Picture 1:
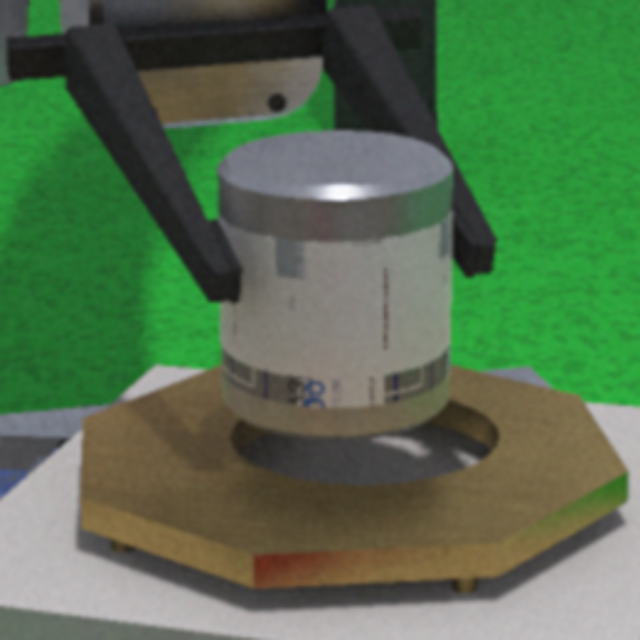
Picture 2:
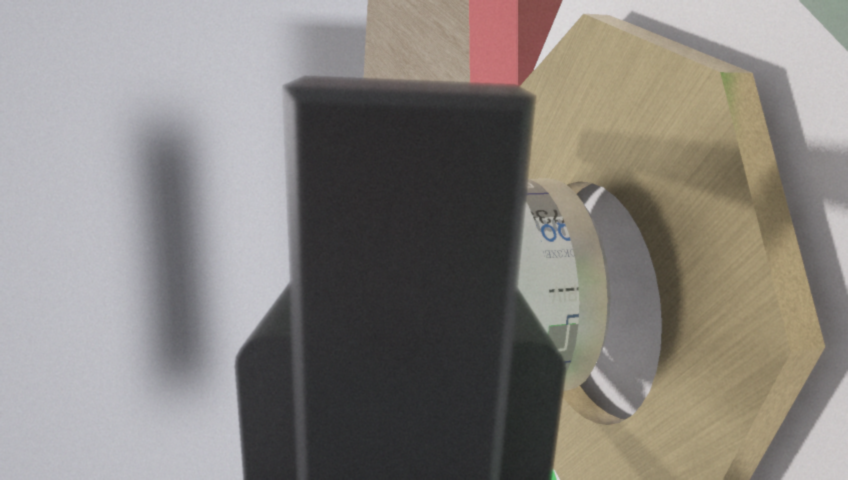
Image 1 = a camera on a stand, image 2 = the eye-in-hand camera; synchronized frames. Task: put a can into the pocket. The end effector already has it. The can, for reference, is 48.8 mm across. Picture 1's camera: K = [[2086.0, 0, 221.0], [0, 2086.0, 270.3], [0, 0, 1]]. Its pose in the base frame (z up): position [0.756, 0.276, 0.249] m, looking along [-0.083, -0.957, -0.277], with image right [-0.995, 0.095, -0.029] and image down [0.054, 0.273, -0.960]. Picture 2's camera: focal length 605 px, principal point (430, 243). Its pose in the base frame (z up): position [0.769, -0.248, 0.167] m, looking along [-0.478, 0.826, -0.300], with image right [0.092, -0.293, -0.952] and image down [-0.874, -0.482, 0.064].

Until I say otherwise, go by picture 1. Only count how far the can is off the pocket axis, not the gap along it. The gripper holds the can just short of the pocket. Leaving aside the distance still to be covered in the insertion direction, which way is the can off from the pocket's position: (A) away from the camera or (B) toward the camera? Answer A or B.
B
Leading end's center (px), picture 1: (335, 401)
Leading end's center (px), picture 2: (557, 282)
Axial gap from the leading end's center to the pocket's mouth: 8 mm
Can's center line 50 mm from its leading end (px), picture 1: (334, 176)
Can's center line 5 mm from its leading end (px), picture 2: (537, 284)
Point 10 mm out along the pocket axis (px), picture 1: (363, 390)
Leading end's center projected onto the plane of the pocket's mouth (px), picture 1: (336, 435)
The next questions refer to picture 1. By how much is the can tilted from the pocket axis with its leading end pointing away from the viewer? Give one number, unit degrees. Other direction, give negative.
2
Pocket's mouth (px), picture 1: (364, 434)
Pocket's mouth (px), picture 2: (581, 301)
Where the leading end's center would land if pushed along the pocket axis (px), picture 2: (587, 280)
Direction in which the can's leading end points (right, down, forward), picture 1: [0.02, 0.95, 0.31]
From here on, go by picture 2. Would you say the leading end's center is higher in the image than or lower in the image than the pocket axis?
Higher
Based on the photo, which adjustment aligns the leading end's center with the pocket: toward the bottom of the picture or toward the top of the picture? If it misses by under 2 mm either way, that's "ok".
Down
